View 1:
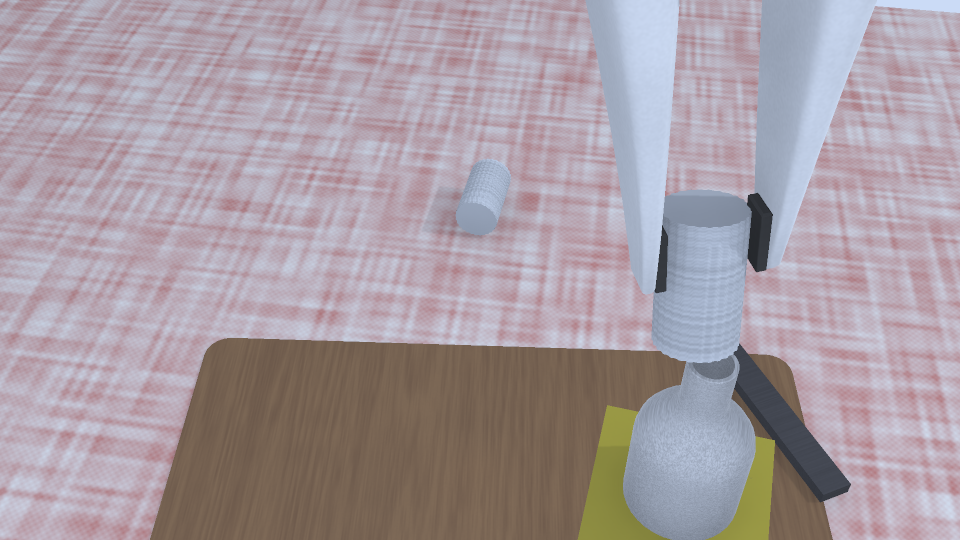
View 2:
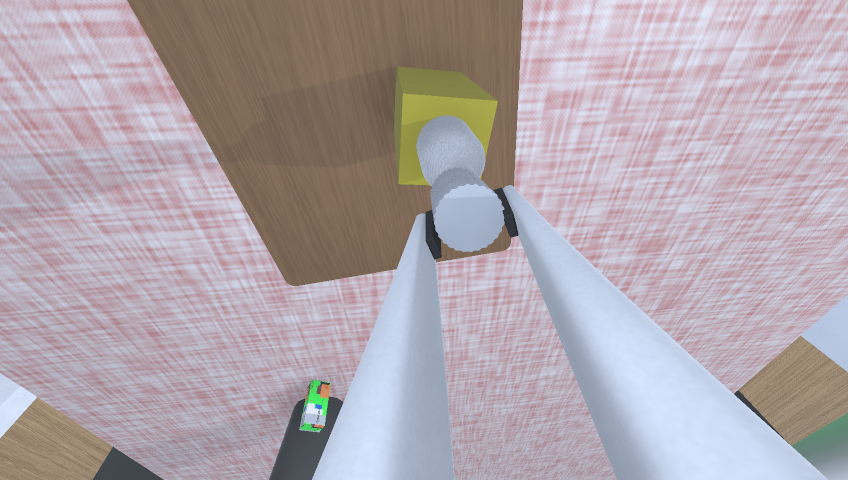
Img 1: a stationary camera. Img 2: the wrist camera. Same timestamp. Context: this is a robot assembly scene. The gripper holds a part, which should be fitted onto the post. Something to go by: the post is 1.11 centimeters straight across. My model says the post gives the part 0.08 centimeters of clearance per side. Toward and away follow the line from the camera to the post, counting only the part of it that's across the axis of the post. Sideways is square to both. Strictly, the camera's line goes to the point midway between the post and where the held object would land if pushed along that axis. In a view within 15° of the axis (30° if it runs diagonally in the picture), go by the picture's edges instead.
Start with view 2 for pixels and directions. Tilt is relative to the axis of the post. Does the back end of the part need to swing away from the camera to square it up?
Yes
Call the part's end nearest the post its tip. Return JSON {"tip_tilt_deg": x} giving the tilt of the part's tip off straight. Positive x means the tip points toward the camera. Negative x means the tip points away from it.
{"tip_tilt_deg": -16}
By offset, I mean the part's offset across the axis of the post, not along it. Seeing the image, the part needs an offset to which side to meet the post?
The right
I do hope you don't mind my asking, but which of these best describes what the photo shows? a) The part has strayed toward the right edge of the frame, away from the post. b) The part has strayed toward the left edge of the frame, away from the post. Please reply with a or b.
b
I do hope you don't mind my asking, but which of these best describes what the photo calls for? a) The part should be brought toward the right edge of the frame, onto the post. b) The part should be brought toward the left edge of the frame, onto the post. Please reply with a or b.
a
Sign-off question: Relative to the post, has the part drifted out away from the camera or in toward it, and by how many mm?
In toward the camera, 3.5 mm
